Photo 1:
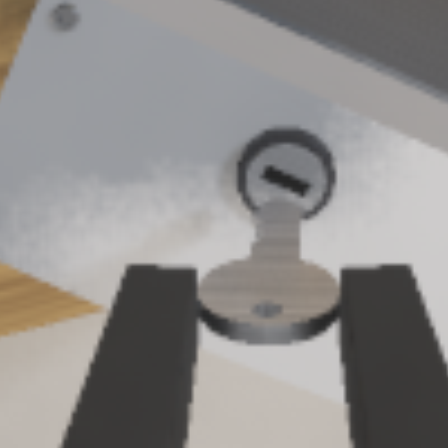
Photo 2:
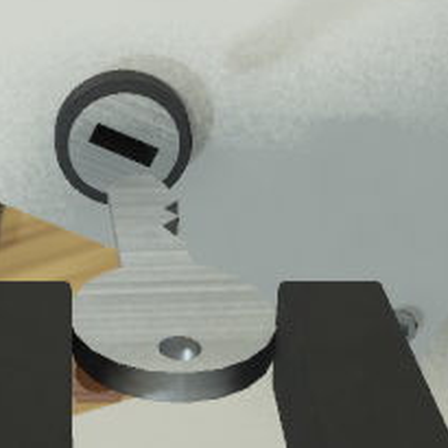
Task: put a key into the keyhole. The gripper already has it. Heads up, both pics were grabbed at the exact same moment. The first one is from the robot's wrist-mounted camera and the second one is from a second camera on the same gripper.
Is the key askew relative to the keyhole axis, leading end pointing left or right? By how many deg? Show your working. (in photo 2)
Leading end at (139, 182)
30 mm back along its center line: (170, 320)
If it were straight, that would be at (161, 317)
The difference has a component of 8.0 px right
At about 10.37 px/mm, that's 8.0 / 10.37 = 0.8 mm
Its tail end leans asin(0.8 / 30) = 2° that way, so its leading end points left
Answer: left, 2°

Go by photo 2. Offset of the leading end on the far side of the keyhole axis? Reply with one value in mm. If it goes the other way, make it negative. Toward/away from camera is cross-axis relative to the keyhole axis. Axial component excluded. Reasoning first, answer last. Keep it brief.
Photo 2: leading end at (139, 182), keyhole at (123, 145)
Photo 1: leading end at (278, 204), keyhole at (285, 181)
Let g be the gap along the axis, d the offset away from photo 2's camera, and s the offset to the right in photo 2
s ≈ 1.1 mm
In photo 2 it looks 4.5 mm out along the axis: 0.41 g + 0.91 d - 0.01 s = 4.5
In photo 1 it looks 3.9 mm out along the axis: 0.4 g - 0.9 d + 0.15 s = 3.9
Solving: g = 10.2 mm, d = 0.4 mm
Answer: 0.4

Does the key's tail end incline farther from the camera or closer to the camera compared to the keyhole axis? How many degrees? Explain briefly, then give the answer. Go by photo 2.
If it were straight, the key would be seen about 26° from end-on
It's seen about 27° from end-on
Its tail end leans 27 - 26 = 1° farther from the camera, so its leading end points closer to the camera
Answer: farther, 1°

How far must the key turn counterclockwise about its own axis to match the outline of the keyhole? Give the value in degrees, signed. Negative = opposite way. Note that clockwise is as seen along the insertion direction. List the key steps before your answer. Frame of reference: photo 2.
Across its leading end, its midline runs from (129, 182) to (149, 181)
Matched to the keyhole, that would run from (130, 178) to (148, 185)
So it's rolled about 25° counterclockwise
Answer: -25

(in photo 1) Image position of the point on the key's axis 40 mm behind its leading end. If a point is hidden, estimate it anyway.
(265, 330)

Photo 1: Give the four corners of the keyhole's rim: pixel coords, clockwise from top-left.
(266, 164), (311, 183), (304, 197), (259, 178)

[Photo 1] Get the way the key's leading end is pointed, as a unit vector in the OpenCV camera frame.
[0.05, -0.28, 0.96]

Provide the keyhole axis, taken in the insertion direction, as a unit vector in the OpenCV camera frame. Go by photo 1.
[0.02, -0.29, 0.96]

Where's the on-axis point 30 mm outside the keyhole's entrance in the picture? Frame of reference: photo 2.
(141, 264)

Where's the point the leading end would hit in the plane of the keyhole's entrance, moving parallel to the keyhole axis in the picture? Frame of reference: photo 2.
(133, 146)

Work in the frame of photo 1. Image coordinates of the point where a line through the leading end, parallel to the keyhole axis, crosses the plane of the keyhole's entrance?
(279, 180)
